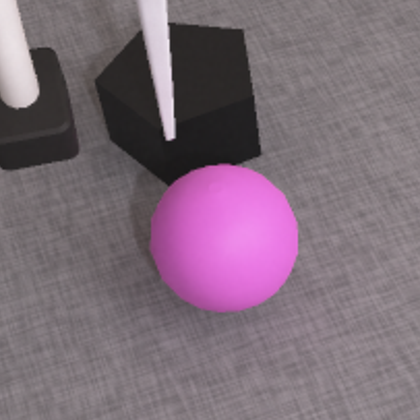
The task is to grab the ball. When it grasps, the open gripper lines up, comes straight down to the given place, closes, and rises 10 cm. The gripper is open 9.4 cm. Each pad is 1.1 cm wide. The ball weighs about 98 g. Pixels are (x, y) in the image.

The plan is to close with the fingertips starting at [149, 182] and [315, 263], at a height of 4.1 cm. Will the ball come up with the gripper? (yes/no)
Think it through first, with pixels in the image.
Way in: clear.
The fingers overlap it by 2.7 cm from their tips.
Width at the pads: 6.5 cm
Once gripped, the pads press on it about 10° from head-on.
Weight: about 98 g
Center of mass: [224, 238], 0.5 cm horizontally from the middle of where it's gripped
The pads can hold that.
Answer: yes
